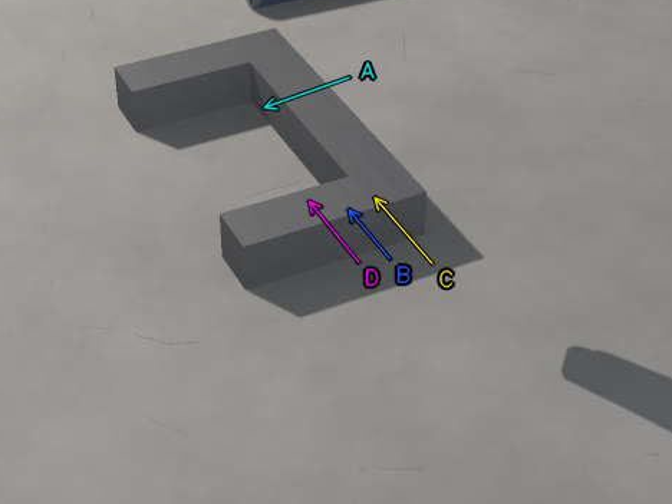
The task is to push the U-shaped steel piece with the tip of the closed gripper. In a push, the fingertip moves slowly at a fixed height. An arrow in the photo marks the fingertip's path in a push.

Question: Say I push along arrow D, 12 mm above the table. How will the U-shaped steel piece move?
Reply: It slides along with almost no turn.
